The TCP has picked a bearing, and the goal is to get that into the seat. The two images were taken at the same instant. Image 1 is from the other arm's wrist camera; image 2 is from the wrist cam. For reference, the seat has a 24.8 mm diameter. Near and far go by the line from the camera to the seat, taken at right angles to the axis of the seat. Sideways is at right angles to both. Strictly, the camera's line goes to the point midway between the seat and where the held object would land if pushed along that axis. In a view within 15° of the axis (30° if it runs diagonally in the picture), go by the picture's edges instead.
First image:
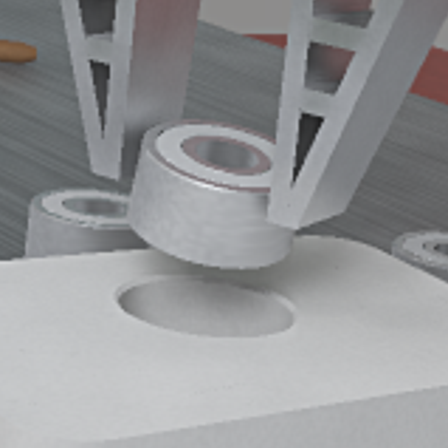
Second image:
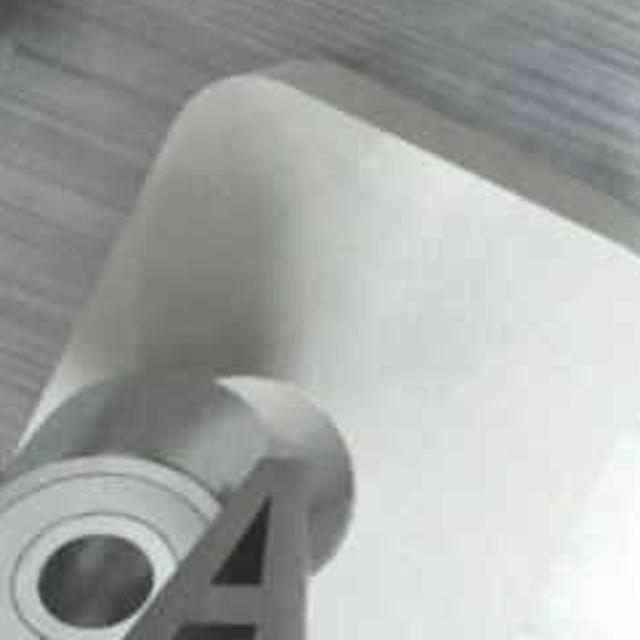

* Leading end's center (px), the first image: [209, 227]
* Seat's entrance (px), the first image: [207, 304]
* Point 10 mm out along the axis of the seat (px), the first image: [216, 235]
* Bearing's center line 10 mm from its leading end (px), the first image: [224, 164]
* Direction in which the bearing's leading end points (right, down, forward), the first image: [-0.24, 0.92, 0.31]
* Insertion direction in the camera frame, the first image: [-0.14, 0.98, 0.17]
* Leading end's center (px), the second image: [152, 480]
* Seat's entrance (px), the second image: [241, 487]
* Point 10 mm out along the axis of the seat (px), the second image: [195, 555]
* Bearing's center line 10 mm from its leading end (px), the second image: [105, 566]
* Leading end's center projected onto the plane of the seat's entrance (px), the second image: [197, 428]
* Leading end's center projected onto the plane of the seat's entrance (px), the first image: [202, 285]
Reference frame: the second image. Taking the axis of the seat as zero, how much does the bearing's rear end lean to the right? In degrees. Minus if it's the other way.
+11
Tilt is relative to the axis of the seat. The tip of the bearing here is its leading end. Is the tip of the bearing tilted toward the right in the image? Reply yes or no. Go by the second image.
no
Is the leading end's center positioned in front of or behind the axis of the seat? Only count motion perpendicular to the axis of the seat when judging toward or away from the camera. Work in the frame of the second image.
In front
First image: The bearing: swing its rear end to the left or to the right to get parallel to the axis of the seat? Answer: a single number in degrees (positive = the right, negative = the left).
-5
